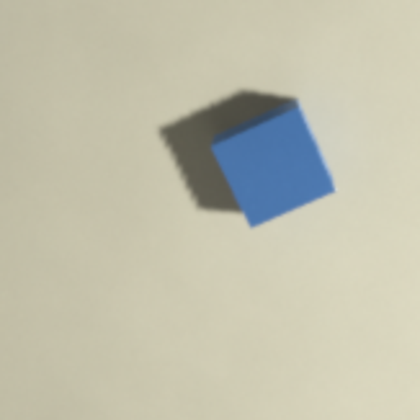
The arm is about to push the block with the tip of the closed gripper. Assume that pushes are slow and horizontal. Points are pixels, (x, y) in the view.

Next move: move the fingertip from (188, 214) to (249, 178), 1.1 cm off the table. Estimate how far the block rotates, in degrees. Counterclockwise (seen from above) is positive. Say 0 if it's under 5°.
0
